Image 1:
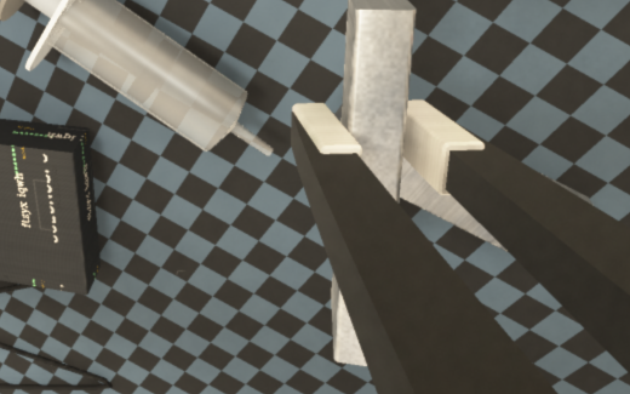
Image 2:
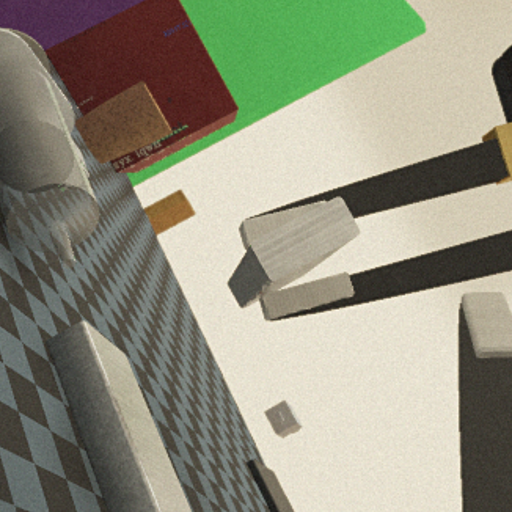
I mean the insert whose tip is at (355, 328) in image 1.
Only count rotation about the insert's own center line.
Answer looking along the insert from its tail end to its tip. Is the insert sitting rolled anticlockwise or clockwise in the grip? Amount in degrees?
Clockwise, 13 degrees
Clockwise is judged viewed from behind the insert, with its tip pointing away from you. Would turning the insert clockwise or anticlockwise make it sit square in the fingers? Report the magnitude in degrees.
Anticlockwise, 13 degrees
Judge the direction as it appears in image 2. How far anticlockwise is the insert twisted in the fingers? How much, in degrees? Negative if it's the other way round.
+13
